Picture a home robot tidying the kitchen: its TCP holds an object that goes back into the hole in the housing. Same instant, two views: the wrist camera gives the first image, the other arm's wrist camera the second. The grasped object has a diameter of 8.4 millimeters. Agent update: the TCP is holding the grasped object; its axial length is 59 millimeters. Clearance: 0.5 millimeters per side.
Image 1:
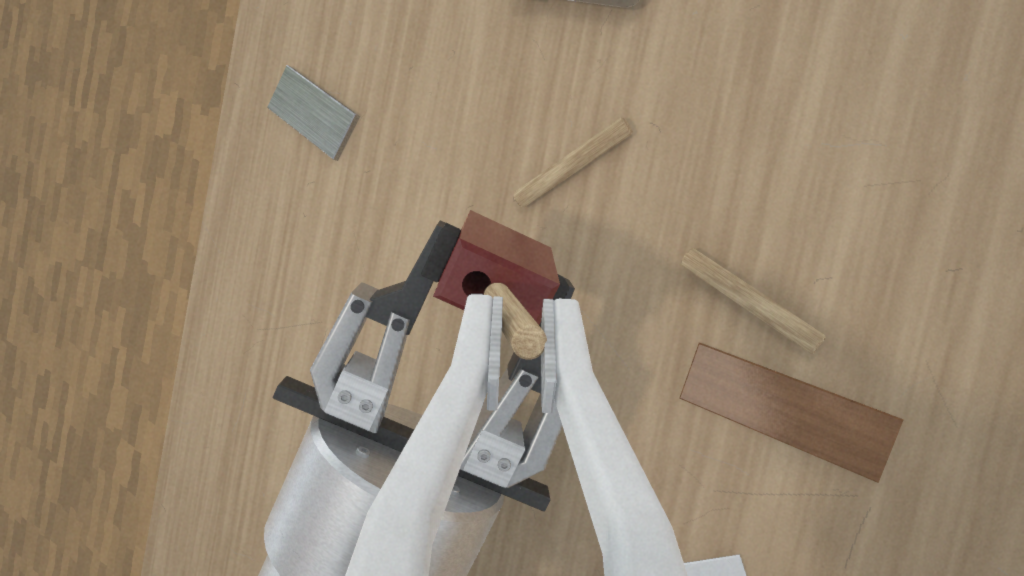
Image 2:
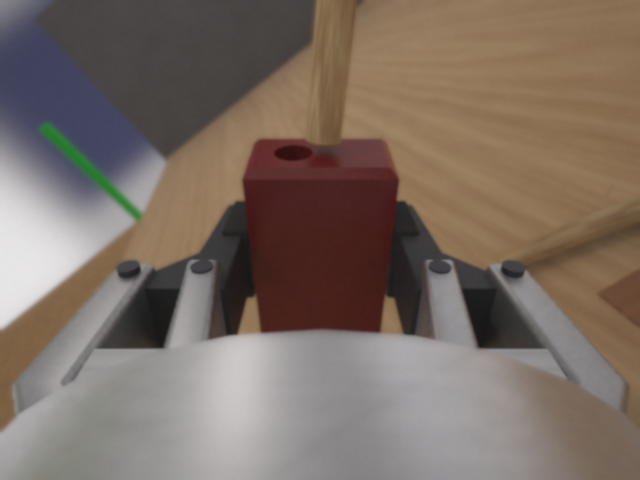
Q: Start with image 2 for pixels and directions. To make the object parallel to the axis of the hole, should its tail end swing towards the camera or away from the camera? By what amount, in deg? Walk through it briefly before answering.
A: If it were straight, the object would be seen about 68° from end-on
It's seen about 77° from end-on
Its tail end leans 77 - 68 = 9° away from the camera, so its tip points towards the camera
So: towards, 9°

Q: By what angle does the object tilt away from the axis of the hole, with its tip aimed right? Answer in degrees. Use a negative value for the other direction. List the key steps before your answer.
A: Tip at (322, 142)
20 mm back along its center line: (331, 51)
If it were straight, that would be at (323, 52)
The difference has a component of 9.5 px right
At about 4.69 px/mm, that's 9.5 / 4.69 = 2.0 mm
Its tail end leans asin(2.0 / 20) = 6° that way, so its tip points left
So: -6
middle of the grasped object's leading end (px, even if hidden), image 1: (496, 295)
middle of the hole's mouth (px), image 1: (476, 285)
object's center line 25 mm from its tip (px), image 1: (508, 312)
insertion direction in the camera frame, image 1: [0.00, -0.27, 0.96]
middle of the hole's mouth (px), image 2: (293, 152)
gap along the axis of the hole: 2.4 mm
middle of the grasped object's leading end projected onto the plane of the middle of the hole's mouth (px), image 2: (322, 152)
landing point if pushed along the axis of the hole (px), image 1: (497, 293)
